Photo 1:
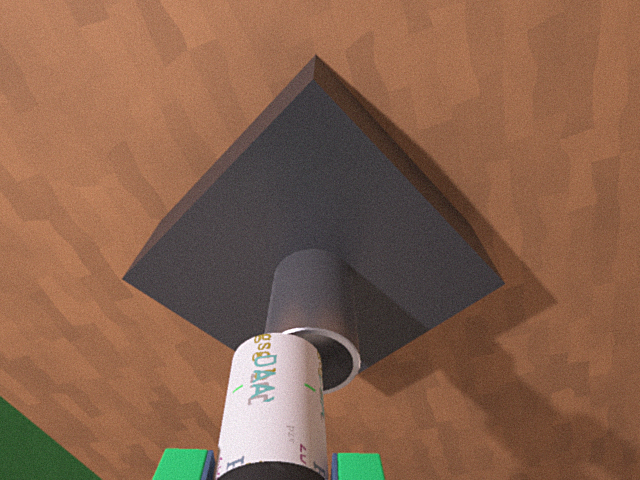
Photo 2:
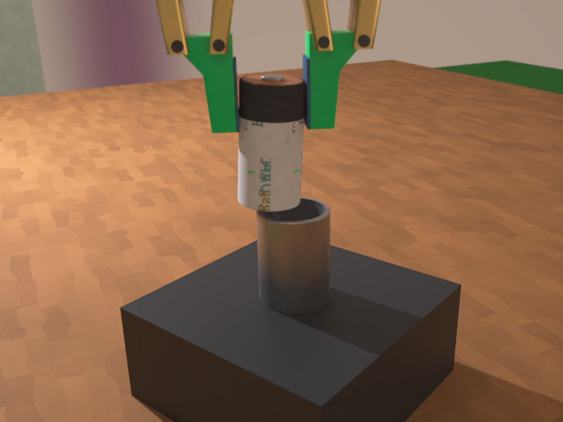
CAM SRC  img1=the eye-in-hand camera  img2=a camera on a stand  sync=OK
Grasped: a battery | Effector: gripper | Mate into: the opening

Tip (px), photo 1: (277, 363)
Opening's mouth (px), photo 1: (310, 364)
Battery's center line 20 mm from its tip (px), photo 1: (274, 426)
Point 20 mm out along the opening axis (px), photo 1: (307, 425)
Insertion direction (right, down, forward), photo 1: [0.01, -0.54, 0.84]
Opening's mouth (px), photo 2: (293, 209)
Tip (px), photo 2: (269, 200)
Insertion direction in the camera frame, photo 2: [0.02, 0.93, 0.37]
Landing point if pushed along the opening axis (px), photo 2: (269, 207)
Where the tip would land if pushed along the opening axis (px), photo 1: (278, 355)

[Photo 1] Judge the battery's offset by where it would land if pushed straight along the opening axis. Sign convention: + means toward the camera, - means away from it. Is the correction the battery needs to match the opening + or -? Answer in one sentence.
The correction is -.

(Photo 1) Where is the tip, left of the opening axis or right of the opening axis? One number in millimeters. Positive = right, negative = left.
-9.9

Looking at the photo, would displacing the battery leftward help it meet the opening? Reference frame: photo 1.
No

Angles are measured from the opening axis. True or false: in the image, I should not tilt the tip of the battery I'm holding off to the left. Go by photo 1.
True

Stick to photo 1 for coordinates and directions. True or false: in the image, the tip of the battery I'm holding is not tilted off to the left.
False
